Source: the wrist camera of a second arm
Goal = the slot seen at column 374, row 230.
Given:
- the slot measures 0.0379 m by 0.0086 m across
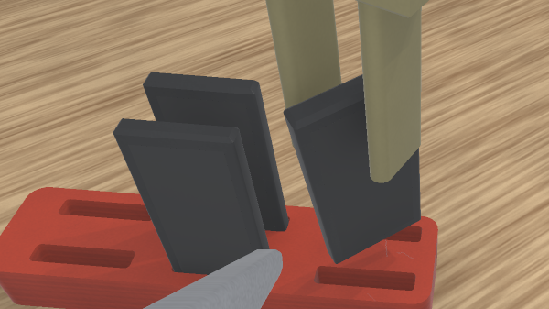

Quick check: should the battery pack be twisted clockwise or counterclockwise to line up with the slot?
clockwise
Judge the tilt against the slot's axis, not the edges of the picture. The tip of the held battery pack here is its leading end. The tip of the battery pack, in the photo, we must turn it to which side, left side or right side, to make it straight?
left
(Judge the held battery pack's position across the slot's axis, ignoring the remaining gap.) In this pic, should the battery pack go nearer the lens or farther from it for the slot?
Farther
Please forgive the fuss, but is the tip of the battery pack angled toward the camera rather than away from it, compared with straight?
No
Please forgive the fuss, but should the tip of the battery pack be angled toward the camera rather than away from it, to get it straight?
Yes
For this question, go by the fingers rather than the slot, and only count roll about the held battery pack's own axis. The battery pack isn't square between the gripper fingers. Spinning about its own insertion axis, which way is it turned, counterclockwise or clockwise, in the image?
clockwise
